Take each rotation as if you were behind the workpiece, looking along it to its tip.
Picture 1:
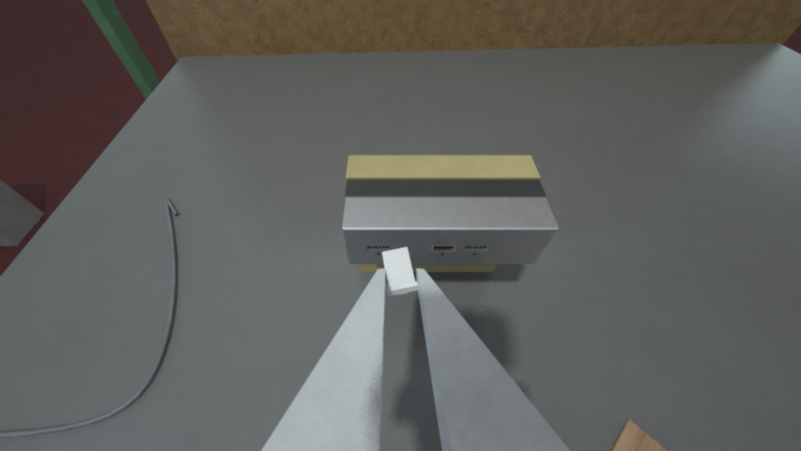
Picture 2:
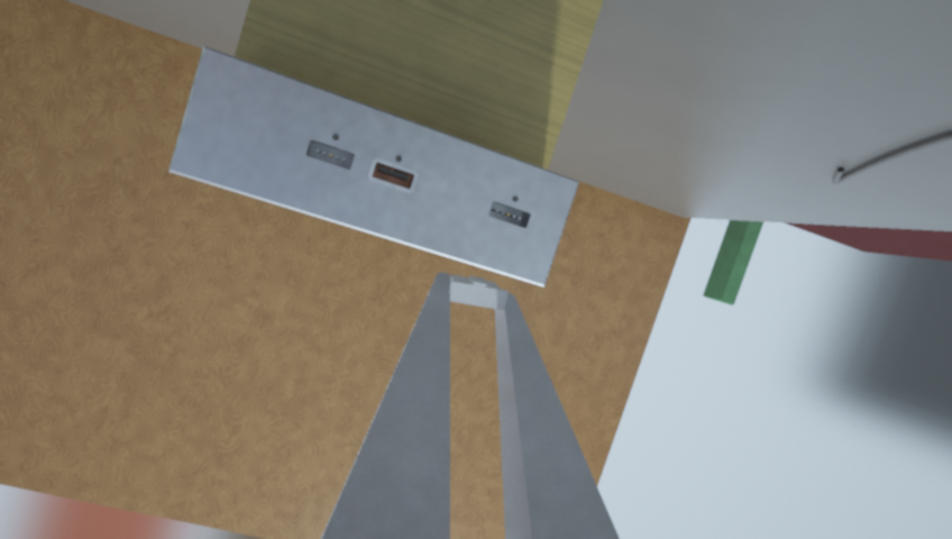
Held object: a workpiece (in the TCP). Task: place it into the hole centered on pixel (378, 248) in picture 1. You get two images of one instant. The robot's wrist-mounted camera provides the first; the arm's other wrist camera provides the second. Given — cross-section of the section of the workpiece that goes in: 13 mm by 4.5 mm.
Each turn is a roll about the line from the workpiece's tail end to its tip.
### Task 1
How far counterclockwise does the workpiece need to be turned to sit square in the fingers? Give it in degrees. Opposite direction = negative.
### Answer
-8
